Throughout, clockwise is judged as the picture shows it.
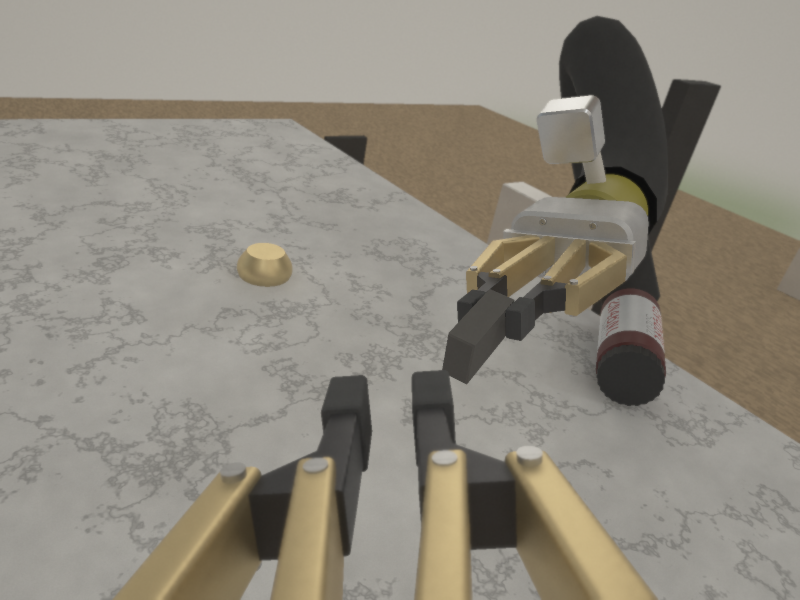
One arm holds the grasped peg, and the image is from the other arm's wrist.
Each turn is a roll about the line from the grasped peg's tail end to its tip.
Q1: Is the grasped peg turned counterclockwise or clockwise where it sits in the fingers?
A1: clockwise
